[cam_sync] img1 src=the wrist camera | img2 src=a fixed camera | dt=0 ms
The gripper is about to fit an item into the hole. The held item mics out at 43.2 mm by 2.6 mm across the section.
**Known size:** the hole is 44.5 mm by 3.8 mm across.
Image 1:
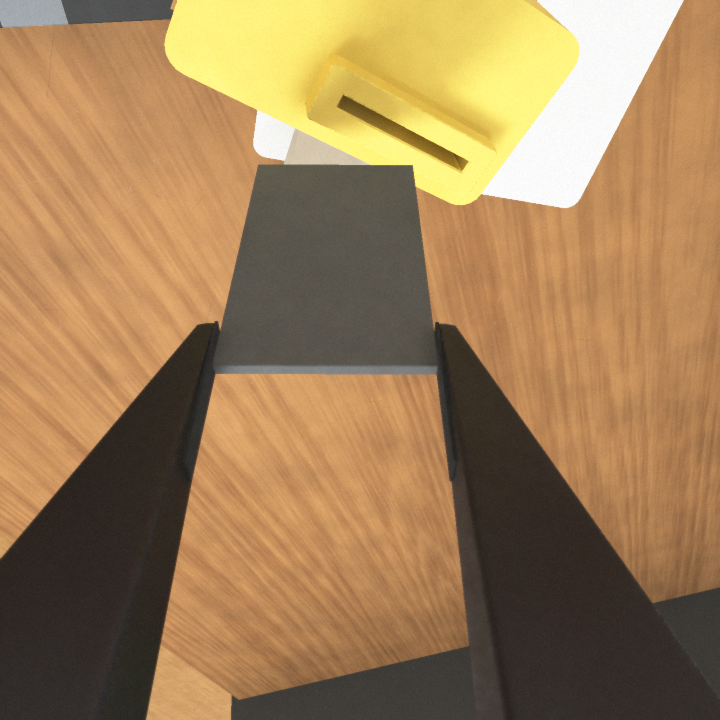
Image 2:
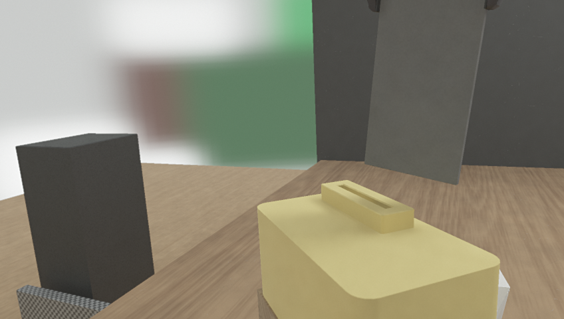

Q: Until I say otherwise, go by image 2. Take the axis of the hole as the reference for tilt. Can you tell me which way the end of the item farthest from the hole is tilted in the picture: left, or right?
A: Right
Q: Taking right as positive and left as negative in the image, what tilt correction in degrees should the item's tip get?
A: 6°
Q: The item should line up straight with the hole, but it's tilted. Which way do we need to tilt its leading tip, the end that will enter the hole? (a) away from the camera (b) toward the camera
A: b
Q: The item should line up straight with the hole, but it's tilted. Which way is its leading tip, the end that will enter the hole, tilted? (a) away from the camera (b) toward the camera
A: a
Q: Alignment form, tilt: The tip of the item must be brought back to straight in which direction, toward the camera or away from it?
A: The tip must be brought back 2° toward the camera.
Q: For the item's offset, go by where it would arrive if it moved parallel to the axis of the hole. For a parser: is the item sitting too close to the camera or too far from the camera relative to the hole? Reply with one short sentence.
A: It is too close to the camera.
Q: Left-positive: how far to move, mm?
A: 20.9 mm
